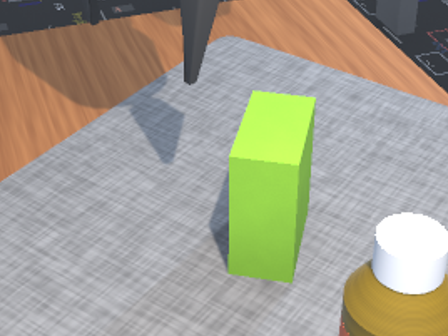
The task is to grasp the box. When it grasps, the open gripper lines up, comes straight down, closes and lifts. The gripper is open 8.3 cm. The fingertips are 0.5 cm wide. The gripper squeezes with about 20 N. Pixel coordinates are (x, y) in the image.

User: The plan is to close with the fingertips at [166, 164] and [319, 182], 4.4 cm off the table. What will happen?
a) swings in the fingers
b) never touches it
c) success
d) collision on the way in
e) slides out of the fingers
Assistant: c
